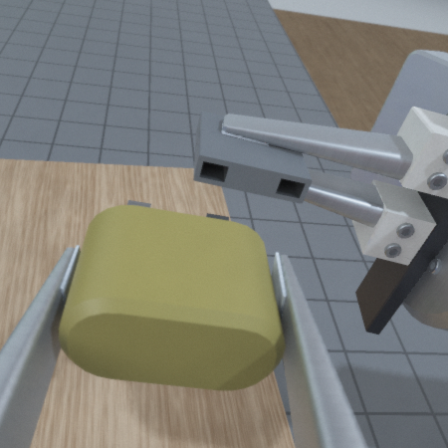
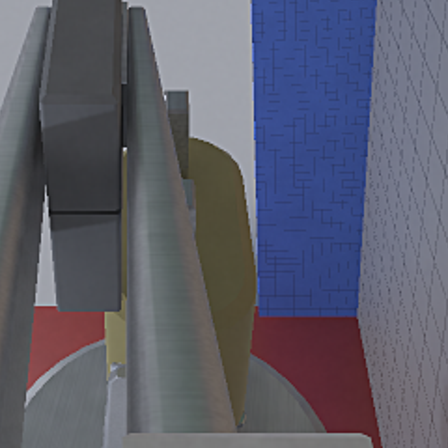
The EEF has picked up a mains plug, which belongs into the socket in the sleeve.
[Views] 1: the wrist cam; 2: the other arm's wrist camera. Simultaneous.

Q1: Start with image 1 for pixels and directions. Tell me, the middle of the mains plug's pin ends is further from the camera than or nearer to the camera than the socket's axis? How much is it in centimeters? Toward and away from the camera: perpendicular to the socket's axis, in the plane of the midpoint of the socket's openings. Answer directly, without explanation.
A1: 0.74 cm further
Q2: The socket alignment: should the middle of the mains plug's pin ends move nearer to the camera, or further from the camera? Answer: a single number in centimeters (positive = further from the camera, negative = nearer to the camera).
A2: -0.74
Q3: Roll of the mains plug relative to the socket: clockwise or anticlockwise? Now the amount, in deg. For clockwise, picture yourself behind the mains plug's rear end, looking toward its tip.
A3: 1 degree anticlockwise
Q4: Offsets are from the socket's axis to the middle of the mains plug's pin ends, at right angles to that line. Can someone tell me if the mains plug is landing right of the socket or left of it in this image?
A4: It's landing left of it.
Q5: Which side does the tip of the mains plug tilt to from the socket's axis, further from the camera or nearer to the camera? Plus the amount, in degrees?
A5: 2 degrees nearer
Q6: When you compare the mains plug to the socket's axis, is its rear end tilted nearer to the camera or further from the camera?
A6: Further
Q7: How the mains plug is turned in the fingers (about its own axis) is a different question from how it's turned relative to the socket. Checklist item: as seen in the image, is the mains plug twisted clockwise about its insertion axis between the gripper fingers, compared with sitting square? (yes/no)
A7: Yes
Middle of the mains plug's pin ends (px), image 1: [178, 213]
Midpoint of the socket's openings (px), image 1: [252, 180]
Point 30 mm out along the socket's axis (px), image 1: [262, 244]
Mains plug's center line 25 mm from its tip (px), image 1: [176, 271]
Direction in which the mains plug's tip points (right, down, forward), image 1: [-0.02, -0.67, 0.74]
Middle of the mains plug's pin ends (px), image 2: [179, 142]
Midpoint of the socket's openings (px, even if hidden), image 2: [93, 211]
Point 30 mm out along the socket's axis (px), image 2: [98, 343]
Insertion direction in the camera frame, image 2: [0.00, -0.80, -0.60]
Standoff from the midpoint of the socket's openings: 0.44 cm
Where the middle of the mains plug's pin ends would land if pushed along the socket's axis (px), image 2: [180, 121]
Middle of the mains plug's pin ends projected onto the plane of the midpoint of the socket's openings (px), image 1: [178, 205]
